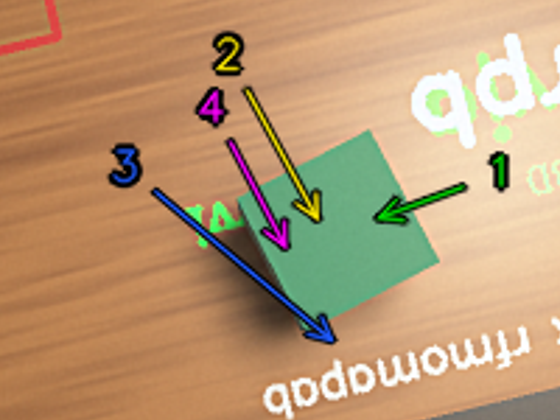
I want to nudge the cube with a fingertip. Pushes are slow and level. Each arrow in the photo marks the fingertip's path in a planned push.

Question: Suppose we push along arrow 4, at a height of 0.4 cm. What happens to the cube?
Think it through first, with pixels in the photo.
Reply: The push goes from [230, 141] to [284, 245].
In the photo, it goes mostly down.
The center of mass is at [332, 235]. Projected to the push's height, it's at [329, 239].
The push's line passes left of the center of mass.
Pushing down, left of the center of mass, turns it counterclockwise.
Answer: It slides, and turns counterclockwise by about 25° (seen from above).
